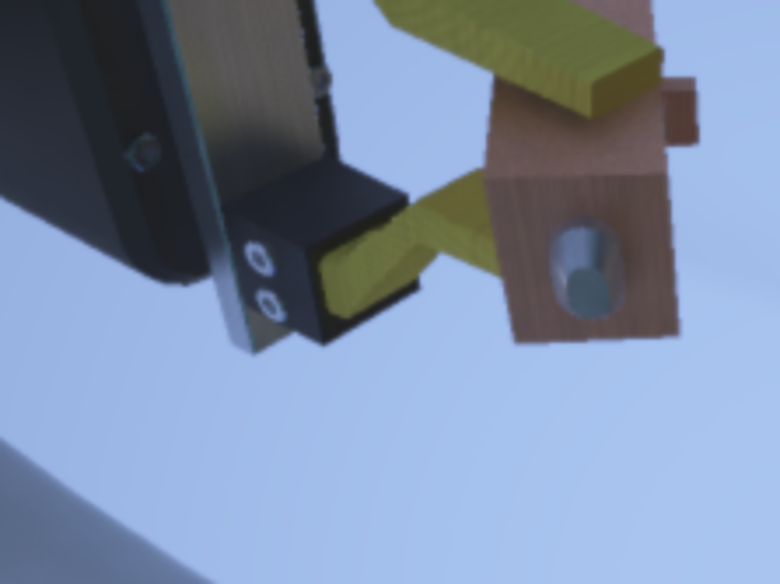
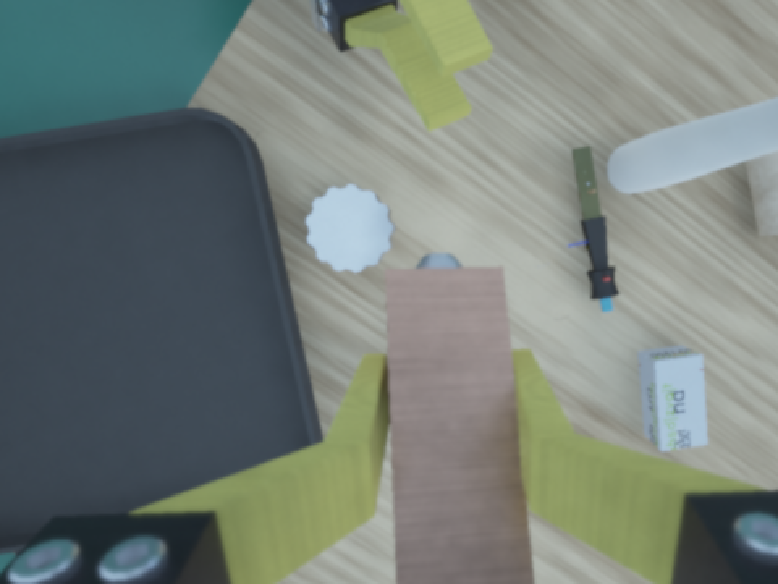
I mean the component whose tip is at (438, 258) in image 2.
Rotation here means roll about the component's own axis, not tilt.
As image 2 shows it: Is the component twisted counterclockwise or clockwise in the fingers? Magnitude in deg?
6 deg clockwise
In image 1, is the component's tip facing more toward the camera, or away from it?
Toward
